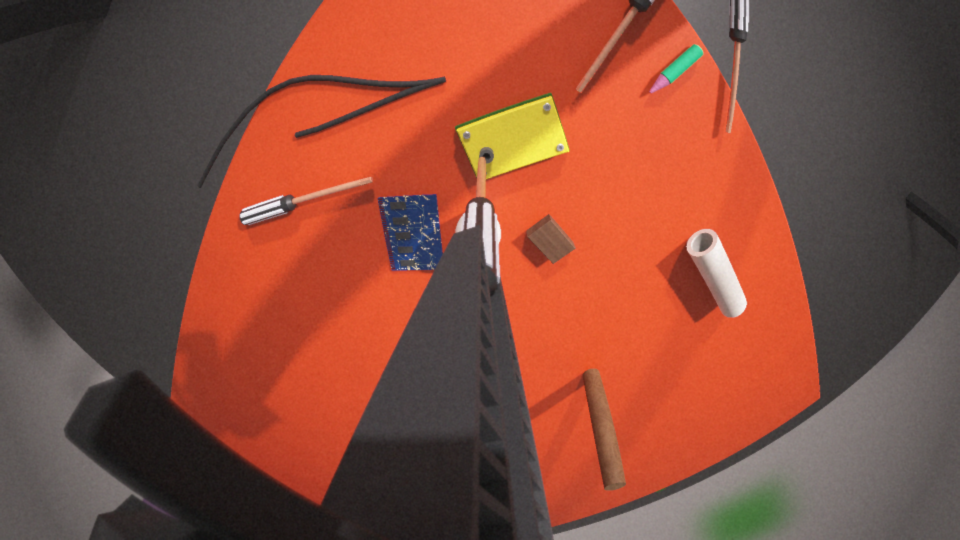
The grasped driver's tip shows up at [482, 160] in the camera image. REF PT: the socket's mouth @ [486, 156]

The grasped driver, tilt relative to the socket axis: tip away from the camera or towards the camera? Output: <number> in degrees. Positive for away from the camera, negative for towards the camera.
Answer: 0
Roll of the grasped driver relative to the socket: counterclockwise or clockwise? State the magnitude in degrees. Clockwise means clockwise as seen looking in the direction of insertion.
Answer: Unclear from this view: probably between 25° clockwise and 9° counterclockwise. A closer look or another angle would help.
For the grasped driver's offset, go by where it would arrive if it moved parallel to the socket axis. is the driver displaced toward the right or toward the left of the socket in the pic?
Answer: toward the left
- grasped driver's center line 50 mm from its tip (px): [481, 187]
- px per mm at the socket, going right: 1.5
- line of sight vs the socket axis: 17°
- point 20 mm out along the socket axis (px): [486, 165]
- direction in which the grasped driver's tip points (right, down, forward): [0.02, -0.58, 0.81]
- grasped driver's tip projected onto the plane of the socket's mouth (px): [482, 157]
